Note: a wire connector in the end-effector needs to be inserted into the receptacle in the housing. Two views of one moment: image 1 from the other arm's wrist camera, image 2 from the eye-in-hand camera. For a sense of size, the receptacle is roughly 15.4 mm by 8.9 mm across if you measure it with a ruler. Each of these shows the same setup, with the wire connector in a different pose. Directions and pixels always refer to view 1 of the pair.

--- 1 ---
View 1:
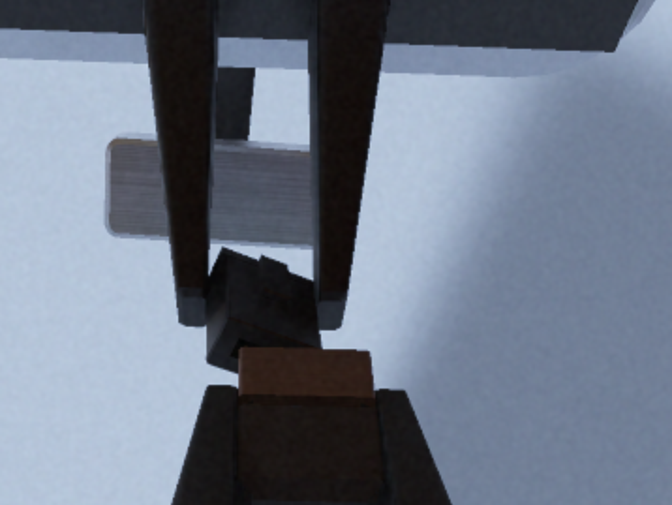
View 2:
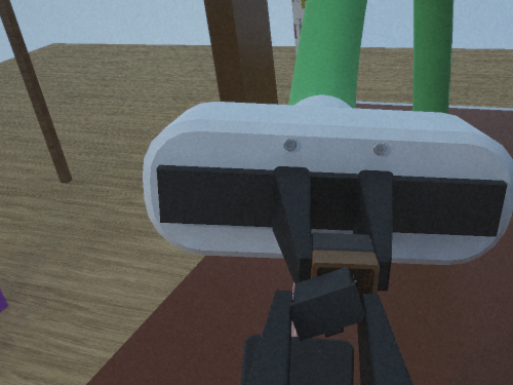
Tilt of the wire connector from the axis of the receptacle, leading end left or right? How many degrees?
2° right
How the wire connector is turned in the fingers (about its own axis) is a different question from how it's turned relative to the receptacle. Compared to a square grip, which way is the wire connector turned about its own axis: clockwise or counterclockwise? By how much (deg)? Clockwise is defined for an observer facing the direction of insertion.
22° counterclockwise
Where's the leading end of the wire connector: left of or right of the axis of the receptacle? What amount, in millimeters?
5 mm left
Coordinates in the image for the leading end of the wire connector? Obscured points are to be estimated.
(264, 357)

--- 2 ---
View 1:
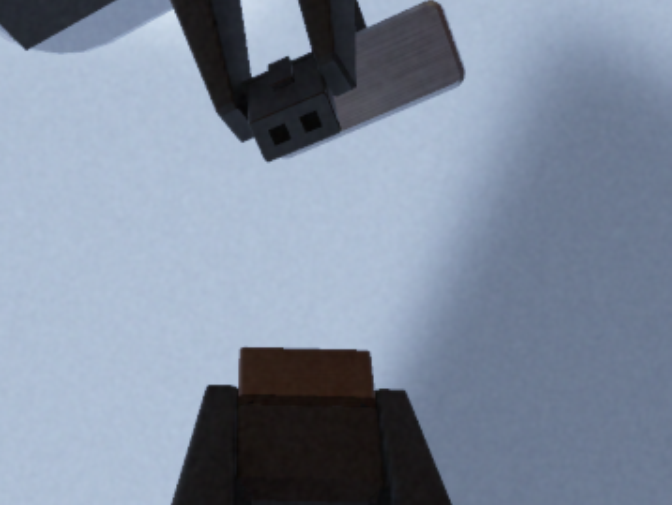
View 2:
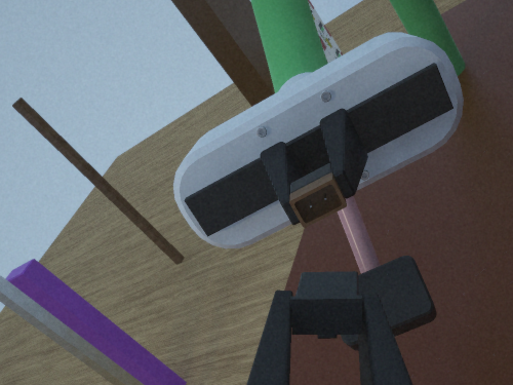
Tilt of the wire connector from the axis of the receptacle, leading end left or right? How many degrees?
2° right
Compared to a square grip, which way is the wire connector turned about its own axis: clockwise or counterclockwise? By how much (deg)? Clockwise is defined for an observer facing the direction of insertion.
5° counterclockwise
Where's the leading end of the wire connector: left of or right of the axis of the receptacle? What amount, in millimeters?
0 mm
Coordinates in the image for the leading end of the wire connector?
(295, 128)

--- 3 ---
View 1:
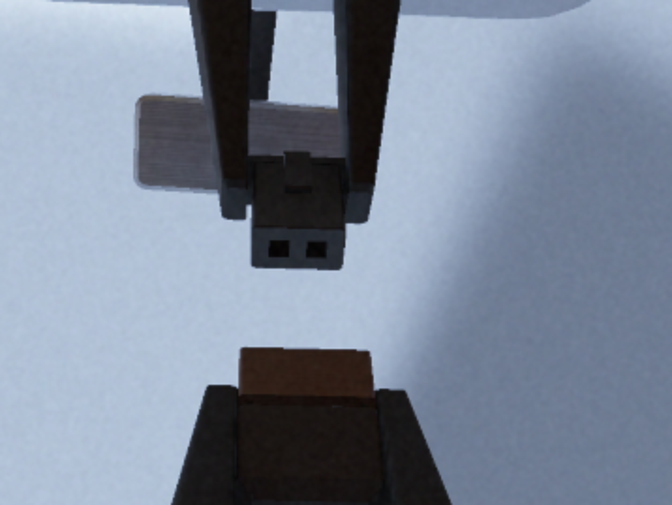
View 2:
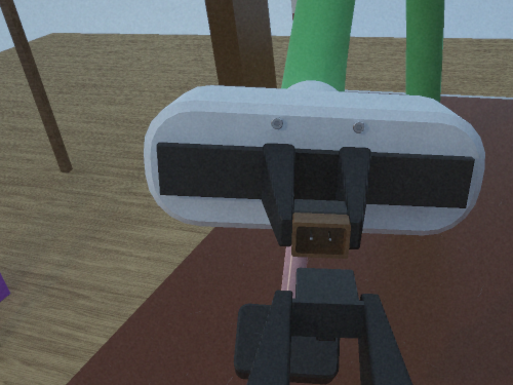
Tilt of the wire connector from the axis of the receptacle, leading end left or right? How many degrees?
0°
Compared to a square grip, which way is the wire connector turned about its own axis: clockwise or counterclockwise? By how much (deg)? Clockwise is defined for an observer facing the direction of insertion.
0°
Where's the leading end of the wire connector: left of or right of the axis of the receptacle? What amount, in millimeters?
0 mm
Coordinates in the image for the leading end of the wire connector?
(297, 249)

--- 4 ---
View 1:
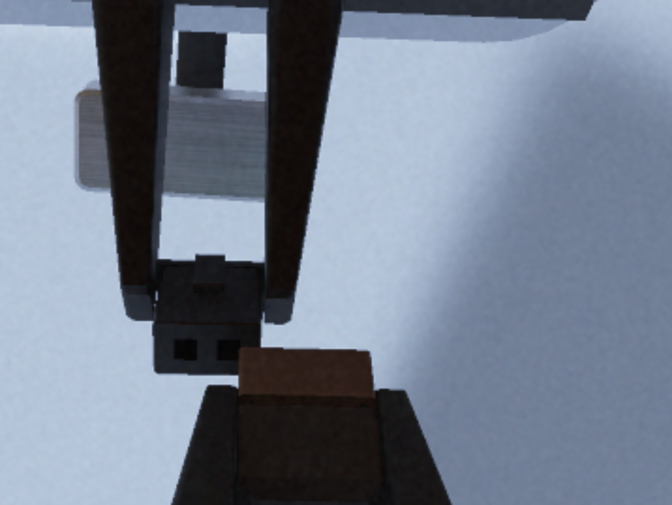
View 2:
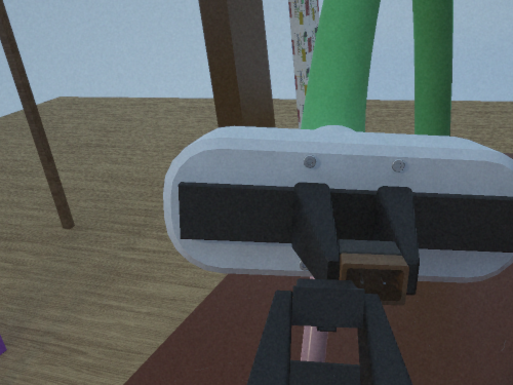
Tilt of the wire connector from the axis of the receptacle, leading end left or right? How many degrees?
1° right
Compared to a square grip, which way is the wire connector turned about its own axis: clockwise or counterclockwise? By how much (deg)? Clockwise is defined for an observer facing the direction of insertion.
0°
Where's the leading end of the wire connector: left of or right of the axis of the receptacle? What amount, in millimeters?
13 mm left
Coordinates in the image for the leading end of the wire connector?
(207, 350)
